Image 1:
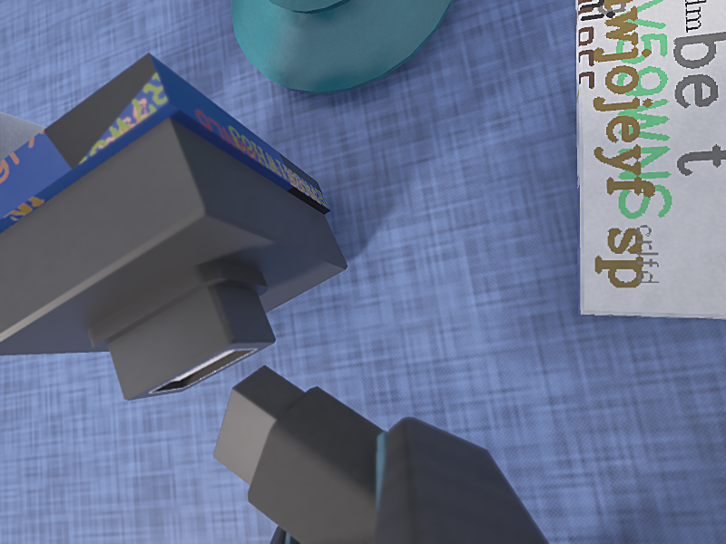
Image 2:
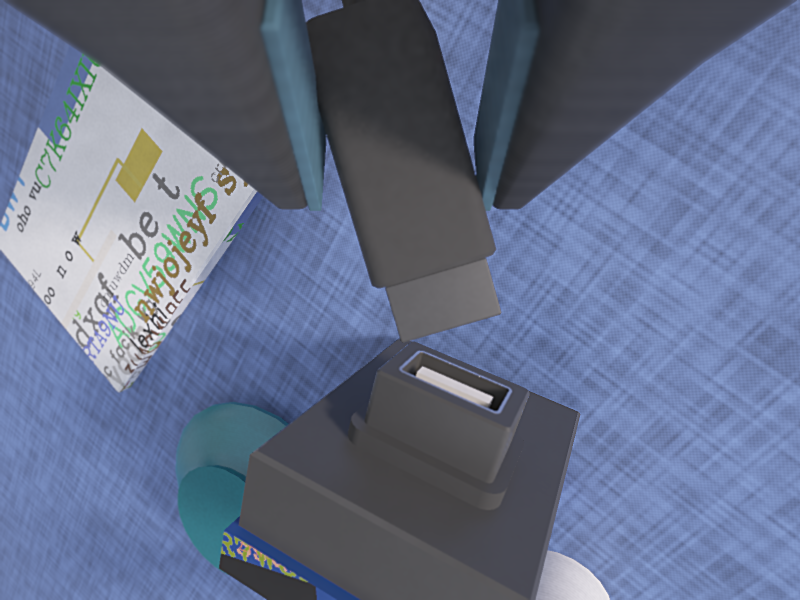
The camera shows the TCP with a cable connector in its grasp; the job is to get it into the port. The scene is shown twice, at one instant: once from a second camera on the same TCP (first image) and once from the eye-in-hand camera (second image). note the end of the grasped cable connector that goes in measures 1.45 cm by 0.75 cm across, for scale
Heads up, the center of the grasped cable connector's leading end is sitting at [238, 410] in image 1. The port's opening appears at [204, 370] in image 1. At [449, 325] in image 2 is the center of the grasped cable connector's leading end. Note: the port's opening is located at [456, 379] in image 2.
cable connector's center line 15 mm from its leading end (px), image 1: [317, 468]
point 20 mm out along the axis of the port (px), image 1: [249, 495]
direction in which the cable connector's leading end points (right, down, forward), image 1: [-0.83, -0.47, 0.28]
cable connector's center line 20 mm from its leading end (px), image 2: [410, 191]
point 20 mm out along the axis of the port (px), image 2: [495, 255]
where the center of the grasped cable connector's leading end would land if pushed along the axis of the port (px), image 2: [435, 372]
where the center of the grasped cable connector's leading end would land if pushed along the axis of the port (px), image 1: [220, 361]
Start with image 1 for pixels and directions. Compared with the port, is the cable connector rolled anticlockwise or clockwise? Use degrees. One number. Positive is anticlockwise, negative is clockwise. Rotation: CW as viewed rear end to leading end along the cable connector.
24
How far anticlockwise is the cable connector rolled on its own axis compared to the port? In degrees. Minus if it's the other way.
24
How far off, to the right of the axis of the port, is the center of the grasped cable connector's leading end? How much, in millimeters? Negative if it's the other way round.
2.6
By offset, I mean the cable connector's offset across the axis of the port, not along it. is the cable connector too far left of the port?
no
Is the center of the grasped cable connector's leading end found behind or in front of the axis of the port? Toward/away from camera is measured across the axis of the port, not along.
in front
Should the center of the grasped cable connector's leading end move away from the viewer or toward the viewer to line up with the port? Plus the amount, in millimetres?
2.0 mm away
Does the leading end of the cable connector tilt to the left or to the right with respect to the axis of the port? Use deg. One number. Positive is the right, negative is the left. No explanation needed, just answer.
-30
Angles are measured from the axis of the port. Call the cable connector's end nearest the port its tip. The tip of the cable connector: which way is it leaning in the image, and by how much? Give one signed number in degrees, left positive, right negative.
30°
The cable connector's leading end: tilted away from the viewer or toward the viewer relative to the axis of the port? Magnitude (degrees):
18 deg away
